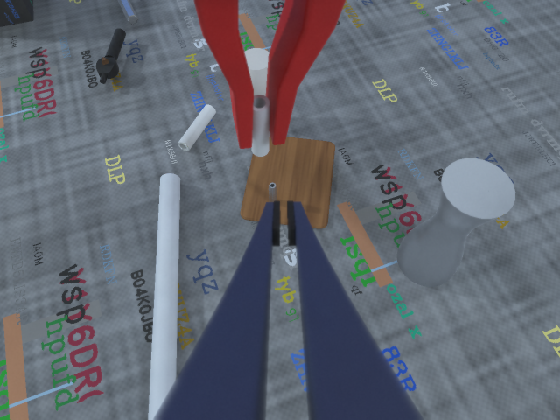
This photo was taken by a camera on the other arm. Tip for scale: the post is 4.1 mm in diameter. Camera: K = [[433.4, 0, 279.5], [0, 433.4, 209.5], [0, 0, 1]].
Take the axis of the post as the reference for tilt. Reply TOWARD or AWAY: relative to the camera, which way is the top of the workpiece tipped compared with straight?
TOWARD
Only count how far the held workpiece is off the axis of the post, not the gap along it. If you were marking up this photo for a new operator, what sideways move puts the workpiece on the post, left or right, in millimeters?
Right, 4.7 mm
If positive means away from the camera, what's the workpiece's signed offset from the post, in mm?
-3.5 mm
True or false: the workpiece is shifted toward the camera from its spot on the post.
True
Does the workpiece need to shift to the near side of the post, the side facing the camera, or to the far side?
far
